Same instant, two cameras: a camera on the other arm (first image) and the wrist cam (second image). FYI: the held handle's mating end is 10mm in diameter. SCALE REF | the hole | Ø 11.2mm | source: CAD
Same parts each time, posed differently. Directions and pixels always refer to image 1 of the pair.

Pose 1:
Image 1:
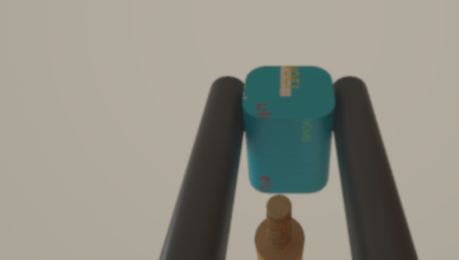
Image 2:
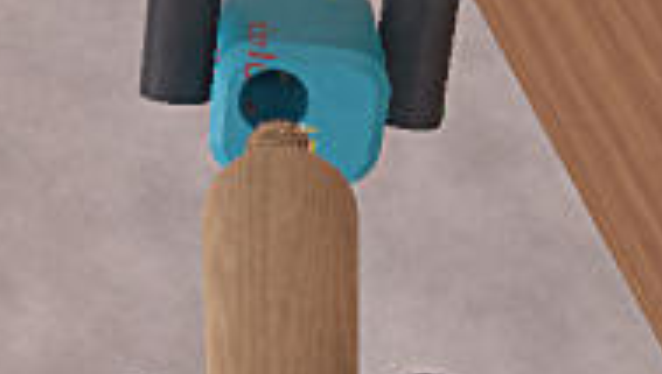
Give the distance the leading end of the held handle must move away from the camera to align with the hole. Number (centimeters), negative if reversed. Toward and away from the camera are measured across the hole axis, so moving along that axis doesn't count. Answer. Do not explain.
0.0
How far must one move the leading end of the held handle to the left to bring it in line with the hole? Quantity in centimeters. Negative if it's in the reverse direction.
+0.1
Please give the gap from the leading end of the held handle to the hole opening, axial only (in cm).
1.9 cm

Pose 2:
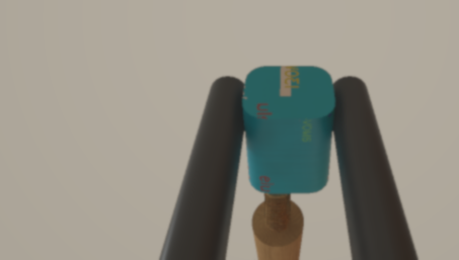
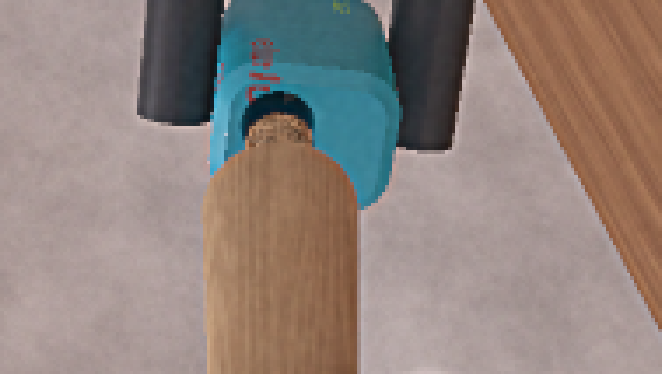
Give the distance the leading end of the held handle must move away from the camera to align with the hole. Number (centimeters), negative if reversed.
0.0
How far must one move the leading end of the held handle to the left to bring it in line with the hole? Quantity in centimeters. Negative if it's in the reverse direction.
0.0
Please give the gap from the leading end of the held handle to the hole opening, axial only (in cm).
0.6 cm

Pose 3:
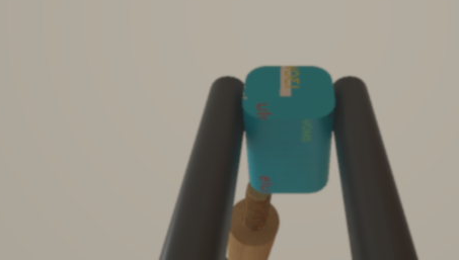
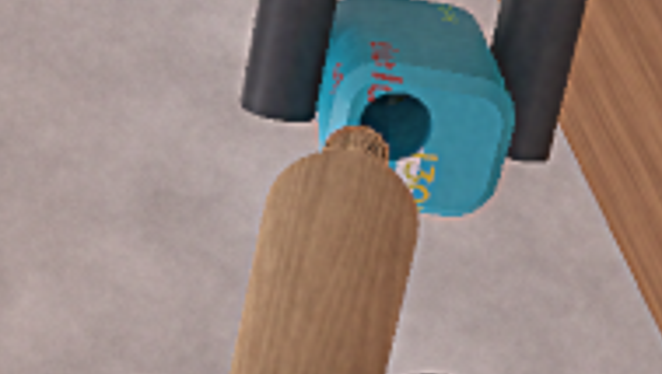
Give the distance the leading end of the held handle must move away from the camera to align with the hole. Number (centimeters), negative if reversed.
-0.2
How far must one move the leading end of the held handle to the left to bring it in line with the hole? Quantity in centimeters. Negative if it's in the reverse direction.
-0.6
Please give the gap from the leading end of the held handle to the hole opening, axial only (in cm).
1.0 cm

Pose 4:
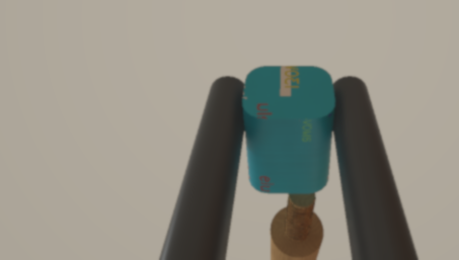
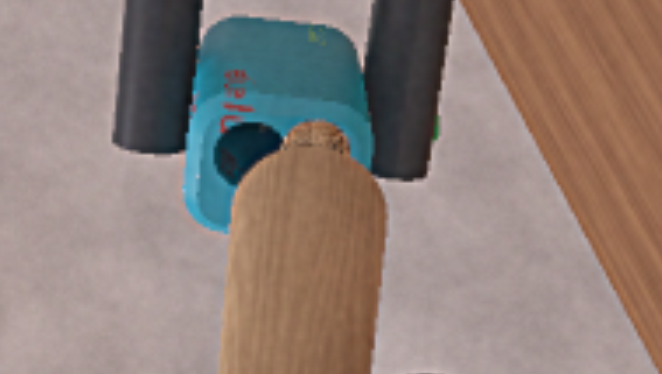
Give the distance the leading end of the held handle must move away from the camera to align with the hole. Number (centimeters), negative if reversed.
+0.5
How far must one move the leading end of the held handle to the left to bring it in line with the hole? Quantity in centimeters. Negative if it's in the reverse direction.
+0.9
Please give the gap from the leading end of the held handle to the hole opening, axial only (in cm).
0.6 cm

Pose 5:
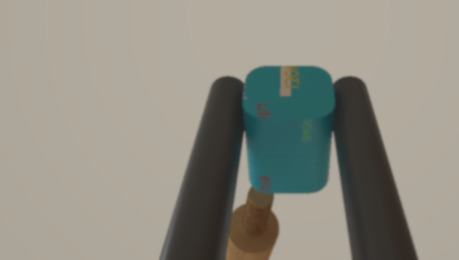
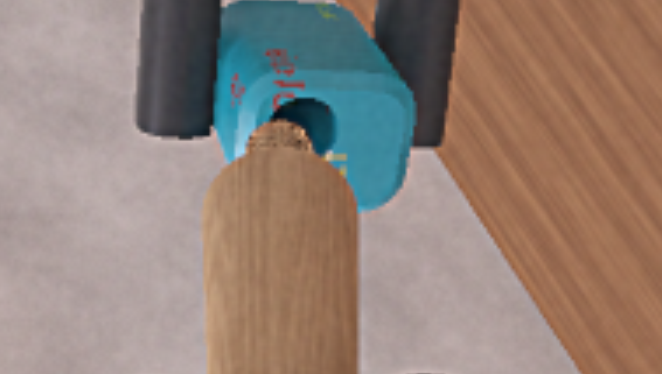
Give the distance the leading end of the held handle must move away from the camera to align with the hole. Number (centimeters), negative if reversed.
+0.1
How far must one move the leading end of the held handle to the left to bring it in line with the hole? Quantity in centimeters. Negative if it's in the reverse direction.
-0.6
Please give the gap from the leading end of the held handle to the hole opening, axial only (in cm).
1.0 cm
